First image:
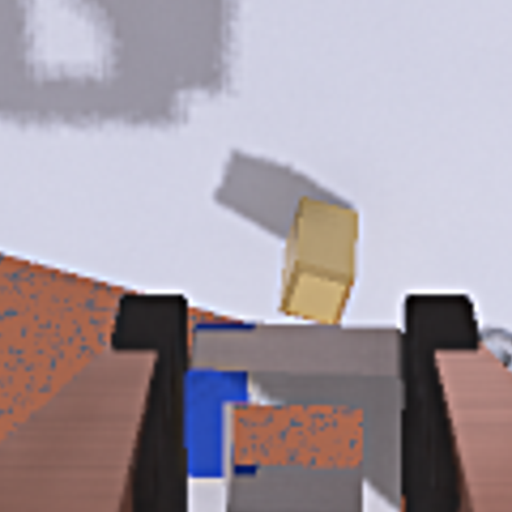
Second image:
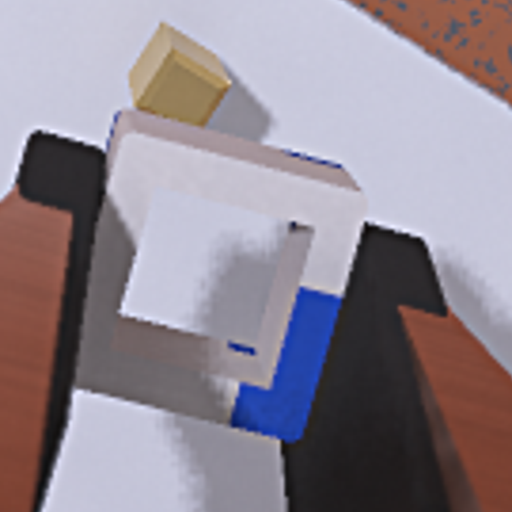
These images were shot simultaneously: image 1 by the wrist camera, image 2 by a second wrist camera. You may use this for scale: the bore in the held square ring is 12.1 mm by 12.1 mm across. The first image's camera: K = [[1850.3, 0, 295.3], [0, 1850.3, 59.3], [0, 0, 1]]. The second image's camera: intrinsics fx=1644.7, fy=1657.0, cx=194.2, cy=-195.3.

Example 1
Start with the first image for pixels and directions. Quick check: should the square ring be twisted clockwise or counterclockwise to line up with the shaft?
clockwise

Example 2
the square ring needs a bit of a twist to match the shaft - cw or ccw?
cw

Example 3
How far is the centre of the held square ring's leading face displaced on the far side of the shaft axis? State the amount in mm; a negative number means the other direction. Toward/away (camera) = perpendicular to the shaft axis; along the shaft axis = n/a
-5.5

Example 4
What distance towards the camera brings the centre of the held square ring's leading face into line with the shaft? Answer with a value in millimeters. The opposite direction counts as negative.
-5.5

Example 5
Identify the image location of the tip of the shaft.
x=316, y=298

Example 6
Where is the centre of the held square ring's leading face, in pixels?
x=298, y=410

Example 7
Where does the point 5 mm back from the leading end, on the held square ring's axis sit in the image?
x=295, y=442

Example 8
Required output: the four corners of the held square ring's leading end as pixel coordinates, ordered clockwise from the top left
x=194, y=319, x=403, y=325, x=399, y=498, x=199, y=492

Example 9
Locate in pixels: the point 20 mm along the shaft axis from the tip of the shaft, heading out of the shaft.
x=310, y=402

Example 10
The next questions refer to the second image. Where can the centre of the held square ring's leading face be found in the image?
x=201, y=253

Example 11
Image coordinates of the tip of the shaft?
x=183, y=97

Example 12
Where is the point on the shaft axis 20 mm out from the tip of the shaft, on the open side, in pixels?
x=201, y=149

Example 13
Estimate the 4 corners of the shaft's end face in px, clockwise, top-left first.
x=175, y=61, x=220, y=89, x=191, y=134, x=146, y=106

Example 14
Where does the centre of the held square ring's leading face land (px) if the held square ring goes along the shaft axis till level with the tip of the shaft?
x=174, y=156

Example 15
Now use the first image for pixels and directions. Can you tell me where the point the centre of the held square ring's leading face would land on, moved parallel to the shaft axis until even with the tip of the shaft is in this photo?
x=310, y=253

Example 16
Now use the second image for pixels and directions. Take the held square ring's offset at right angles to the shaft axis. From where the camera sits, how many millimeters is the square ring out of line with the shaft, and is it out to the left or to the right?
0.9 mm, to the left

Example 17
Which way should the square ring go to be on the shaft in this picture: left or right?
right

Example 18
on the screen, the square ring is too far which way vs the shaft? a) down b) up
a

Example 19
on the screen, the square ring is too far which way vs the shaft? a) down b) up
a
